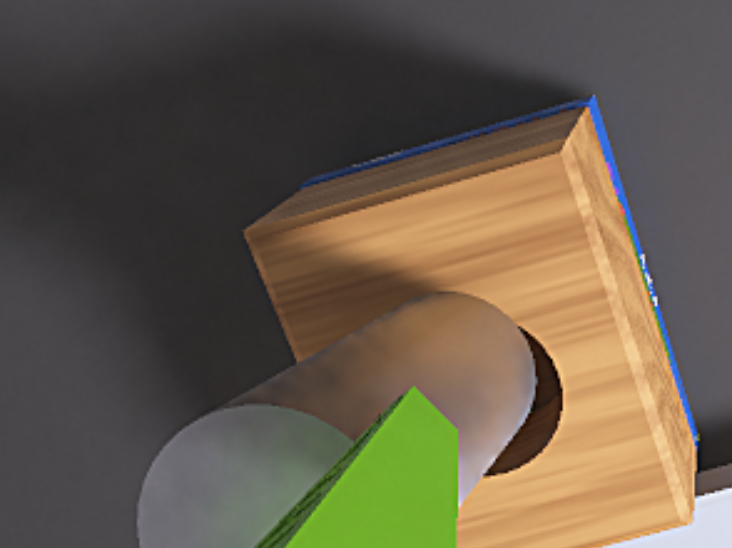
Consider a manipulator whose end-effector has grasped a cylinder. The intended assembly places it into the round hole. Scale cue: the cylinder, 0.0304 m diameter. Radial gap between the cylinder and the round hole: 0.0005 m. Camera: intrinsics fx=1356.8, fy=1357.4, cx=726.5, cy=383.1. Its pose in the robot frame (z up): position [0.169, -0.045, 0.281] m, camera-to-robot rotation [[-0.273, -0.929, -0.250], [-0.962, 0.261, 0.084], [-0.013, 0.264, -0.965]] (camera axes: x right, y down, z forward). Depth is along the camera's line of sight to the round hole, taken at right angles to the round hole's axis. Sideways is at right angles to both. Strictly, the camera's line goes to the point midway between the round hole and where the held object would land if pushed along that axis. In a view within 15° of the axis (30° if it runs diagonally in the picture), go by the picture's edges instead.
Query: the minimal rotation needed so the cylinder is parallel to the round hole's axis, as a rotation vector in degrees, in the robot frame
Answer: [1, -8, 0]
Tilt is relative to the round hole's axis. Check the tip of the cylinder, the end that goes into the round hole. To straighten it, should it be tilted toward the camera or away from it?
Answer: Toward the camera
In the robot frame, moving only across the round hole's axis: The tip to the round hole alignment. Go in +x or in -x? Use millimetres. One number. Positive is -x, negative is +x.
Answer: 5.5
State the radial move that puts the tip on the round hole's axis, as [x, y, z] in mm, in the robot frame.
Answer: [-5.5, -2.3, -0.4]
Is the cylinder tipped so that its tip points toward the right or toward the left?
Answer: Its tip points toward the right.
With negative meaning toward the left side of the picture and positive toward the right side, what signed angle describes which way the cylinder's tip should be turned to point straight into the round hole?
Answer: -6.0°
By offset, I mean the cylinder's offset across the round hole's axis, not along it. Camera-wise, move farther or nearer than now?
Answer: Farther
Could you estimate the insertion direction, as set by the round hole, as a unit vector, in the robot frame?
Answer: [0.08, 0.00, -1.00]
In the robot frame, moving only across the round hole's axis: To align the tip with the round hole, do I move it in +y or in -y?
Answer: -y
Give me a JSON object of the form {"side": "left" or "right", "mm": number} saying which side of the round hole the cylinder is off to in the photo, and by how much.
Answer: {"side": "left", "mm": 5.5}
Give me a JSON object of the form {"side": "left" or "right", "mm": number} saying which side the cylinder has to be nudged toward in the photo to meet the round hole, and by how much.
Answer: {"side": "right", "mm": 5.5}
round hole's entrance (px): (475, 396)
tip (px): (450, 376)
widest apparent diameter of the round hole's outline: 177 px
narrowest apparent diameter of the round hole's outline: 161 px
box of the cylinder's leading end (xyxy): [366, 292, 535, 458]
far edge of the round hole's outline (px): (439, 467)
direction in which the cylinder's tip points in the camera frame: [0.04, -0.21, 0.98]
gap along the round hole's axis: 2.3 mm
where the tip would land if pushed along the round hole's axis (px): (453, 372)
